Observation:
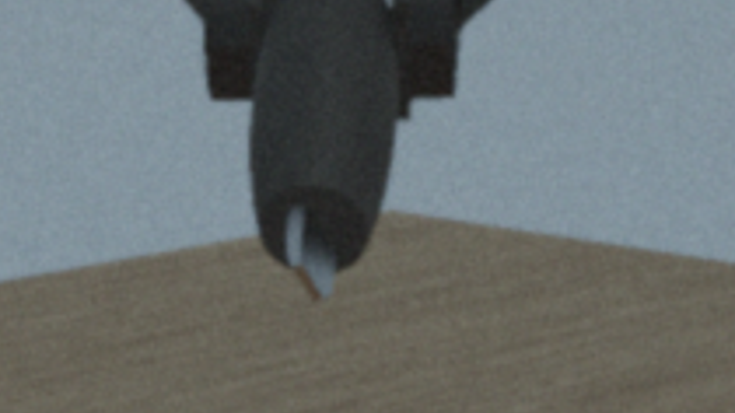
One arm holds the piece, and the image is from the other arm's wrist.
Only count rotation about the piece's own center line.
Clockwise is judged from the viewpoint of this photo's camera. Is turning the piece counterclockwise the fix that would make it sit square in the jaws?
No

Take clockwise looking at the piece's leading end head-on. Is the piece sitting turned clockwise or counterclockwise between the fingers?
Counterclockwise

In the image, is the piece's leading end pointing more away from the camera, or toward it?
Toward
